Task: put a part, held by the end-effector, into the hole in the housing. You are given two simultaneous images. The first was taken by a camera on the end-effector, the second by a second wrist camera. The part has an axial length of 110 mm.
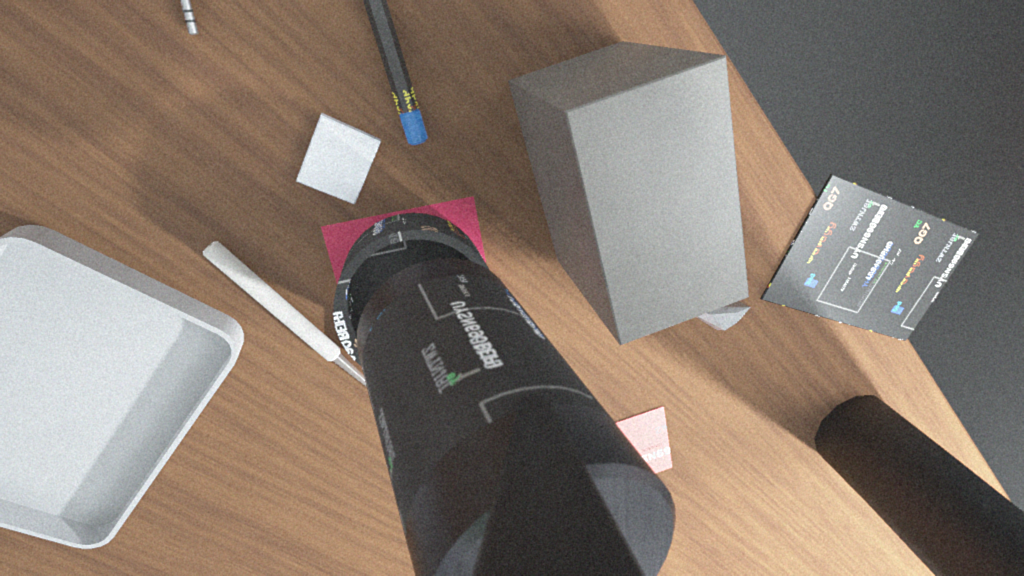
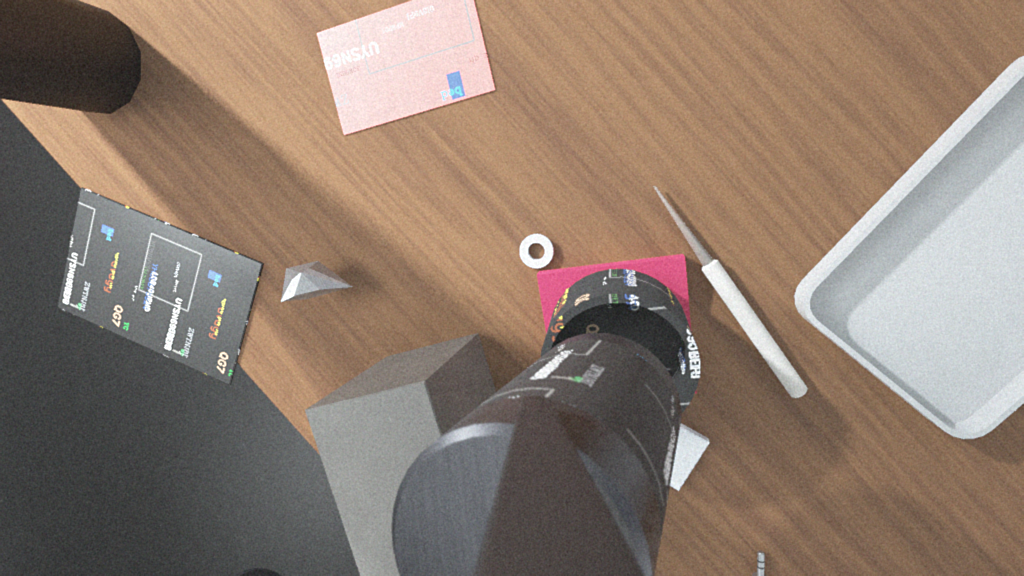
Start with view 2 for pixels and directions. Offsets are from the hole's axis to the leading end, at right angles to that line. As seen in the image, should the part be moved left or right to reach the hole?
Right
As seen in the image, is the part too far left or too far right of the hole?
Too far left
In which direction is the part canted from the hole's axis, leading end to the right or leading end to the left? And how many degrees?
10° right
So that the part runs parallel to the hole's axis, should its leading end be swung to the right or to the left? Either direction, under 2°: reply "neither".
left
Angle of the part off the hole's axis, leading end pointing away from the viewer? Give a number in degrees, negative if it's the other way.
10
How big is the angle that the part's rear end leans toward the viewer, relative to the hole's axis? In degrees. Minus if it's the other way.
10
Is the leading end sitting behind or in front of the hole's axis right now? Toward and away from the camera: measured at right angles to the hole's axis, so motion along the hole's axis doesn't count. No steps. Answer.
behind
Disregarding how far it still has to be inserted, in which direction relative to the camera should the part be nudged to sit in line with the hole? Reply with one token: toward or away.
toward
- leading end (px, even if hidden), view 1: (438, 329)
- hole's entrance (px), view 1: (418, 310)
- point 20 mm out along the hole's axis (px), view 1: (420, 327)
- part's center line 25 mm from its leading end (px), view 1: (456, 366)
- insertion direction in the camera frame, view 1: [-0.19, -0.29, 0.94]
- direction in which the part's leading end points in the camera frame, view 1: [-0.36, -0.44, 0.82]
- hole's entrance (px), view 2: (618, 369)
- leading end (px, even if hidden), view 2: (602, 406)
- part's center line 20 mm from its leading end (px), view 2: (592, 423)
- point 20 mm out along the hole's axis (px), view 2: (618, 389)
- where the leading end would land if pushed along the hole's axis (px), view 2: (603, 373)
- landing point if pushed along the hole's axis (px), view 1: (433, 303)
